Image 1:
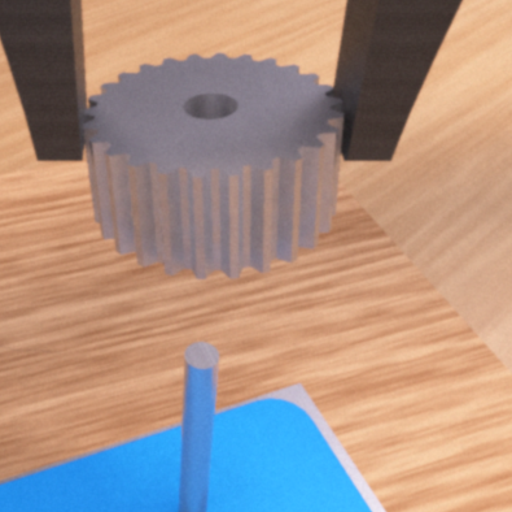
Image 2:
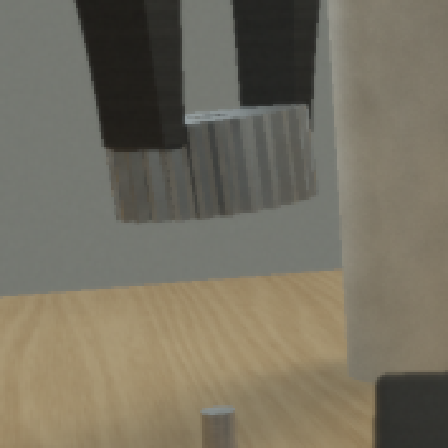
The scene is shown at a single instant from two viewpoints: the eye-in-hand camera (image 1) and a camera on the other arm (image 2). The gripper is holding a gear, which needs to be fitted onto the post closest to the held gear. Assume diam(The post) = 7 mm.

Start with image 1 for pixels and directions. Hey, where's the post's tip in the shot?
(201, 355)

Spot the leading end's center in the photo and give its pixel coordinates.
(213, 199)

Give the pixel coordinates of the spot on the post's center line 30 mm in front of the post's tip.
(208, 241)

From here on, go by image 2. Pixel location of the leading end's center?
(218, 205)

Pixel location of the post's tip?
(218, 410)

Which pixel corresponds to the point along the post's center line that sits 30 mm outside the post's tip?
(209, 263)

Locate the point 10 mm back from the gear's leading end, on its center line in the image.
(211, 154)

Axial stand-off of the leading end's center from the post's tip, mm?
42 mm

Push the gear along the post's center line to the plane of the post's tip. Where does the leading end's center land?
(230, 411)

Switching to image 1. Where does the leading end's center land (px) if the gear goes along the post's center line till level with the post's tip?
(202, 367)

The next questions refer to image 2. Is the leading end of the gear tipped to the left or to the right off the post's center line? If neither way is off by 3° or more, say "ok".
Right

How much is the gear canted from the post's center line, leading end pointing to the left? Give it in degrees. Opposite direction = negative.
-4

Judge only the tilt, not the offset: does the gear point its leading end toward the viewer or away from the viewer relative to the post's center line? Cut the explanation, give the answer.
Away

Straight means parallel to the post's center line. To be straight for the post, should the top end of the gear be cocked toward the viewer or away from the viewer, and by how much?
Away from the viewer, 2°

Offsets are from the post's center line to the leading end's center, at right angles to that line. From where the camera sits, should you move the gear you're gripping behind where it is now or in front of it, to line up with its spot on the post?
Behind

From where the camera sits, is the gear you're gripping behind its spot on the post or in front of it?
In front

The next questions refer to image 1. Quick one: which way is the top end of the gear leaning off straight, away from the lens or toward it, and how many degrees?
Away from the lens, 2°

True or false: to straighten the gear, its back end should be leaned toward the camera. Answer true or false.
true
